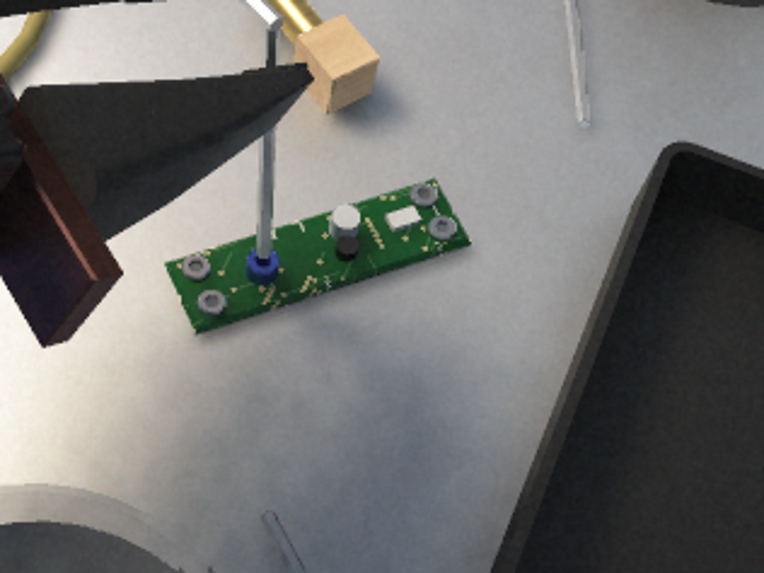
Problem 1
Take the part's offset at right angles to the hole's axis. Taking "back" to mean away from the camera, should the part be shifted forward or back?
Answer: back
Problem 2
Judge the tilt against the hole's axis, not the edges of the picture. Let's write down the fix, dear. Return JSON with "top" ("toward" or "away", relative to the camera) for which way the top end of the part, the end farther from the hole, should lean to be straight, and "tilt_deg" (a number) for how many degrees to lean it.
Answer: {"top": "toward", "tilt_deg": 8.2}
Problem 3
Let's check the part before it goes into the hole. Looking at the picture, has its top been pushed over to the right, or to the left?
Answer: Left
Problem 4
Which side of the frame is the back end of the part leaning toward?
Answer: Left
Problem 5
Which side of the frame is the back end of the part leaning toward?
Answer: Left
